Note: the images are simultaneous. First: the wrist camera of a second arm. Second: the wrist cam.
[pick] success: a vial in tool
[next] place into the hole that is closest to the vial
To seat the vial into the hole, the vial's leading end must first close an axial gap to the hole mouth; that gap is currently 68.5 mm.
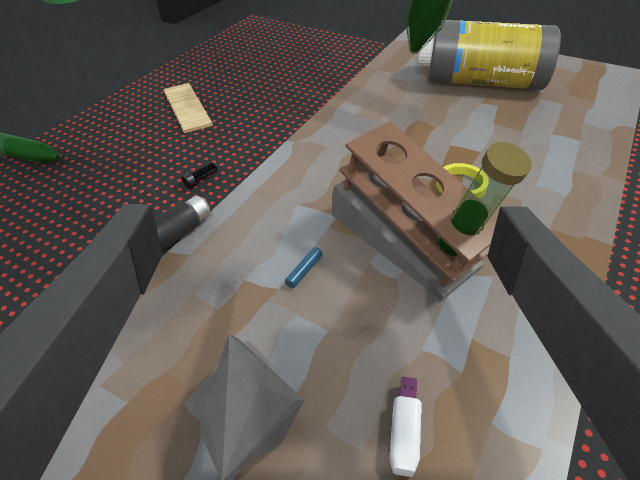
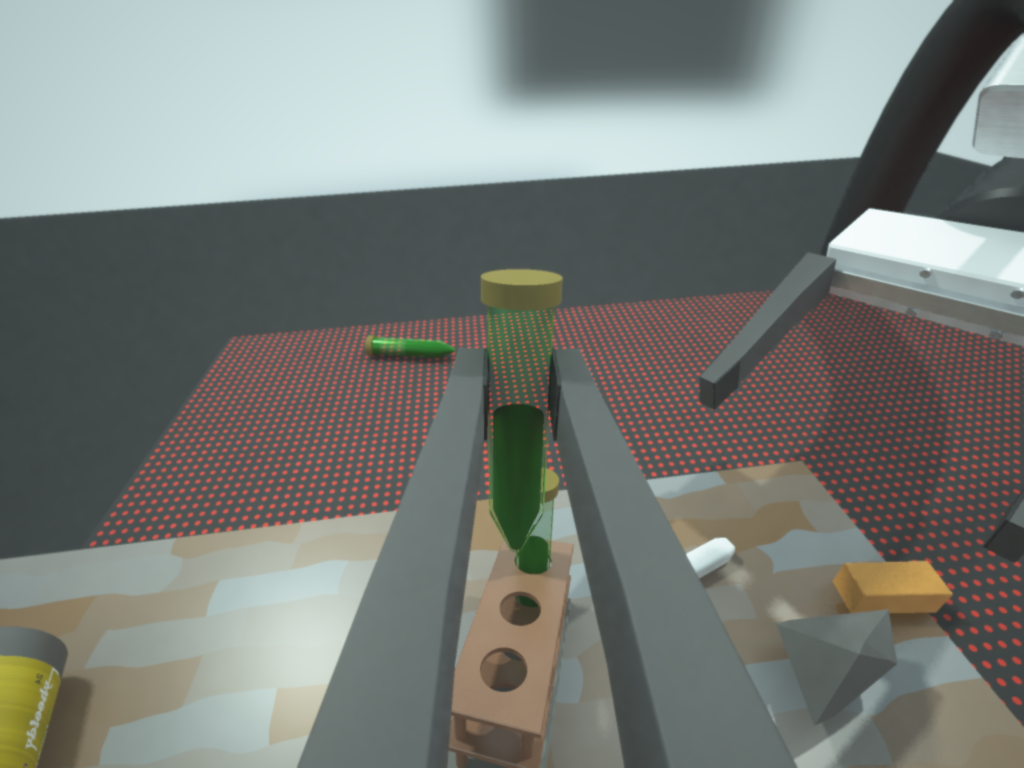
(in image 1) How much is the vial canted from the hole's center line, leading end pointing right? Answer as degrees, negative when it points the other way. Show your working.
Leading end at [413, 51]
20 mm back along its center line: [426, 12]
If it were straight, that would be at [426, 12]
The difference has a component of 0.0 px right
At about 2.21 px/mm, that's 0.0 / 2.21 = 0.0 mm
Its back end leans asin(0.0 / 20) = 0° that way
=> 0
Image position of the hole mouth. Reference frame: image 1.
[391, 152]
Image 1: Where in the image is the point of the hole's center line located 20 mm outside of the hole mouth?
[400, 128]
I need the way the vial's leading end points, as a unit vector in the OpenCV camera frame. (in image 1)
[-0.13, 0.55, 0.83]
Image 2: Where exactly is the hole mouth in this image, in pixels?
[503, 668]
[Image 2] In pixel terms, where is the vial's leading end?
[515, 547]
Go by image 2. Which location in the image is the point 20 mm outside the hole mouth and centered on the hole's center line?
[504, 633]
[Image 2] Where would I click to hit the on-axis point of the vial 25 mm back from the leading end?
[516, 486]
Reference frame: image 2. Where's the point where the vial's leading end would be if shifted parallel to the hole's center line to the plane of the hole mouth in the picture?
[512, 682]
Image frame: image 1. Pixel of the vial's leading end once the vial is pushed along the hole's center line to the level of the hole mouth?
[380, 150]
